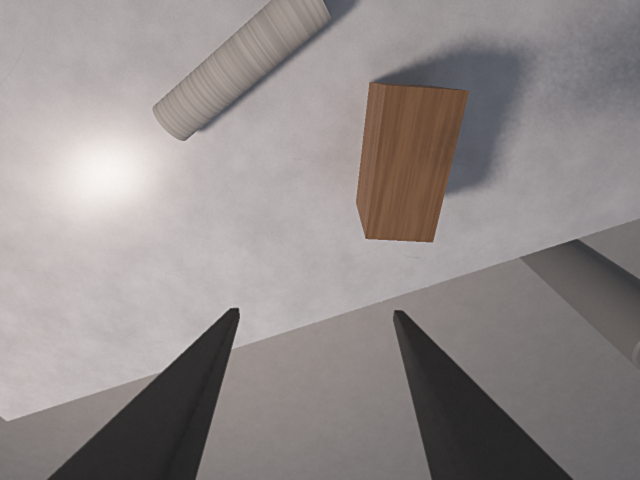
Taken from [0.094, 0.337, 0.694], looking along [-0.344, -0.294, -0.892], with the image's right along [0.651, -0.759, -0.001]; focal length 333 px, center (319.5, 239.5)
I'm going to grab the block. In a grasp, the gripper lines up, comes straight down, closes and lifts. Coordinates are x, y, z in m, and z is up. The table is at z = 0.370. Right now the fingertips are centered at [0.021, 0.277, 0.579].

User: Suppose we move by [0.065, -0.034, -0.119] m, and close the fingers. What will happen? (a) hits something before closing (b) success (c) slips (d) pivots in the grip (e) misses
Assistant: e

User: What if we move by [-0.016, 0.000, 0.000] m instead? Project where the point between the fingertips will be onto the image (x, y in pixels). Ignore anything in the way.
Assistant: [294, 334]

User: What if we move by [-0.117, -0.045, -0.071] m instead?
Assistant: [265, 373]

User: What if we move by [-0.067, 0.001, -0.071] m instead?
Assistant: [254, 304]

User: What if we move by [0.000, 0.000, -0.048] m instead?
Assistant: [317, 258]

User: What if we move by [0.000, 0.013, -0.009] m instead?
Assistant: [294, 285]

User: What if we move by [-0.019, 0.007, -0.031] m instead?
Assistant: [283, 290]

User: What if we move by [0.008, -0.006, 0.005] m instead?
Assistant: [339, 317]

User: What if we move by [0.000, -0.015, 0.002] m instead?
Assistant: [343, 334]
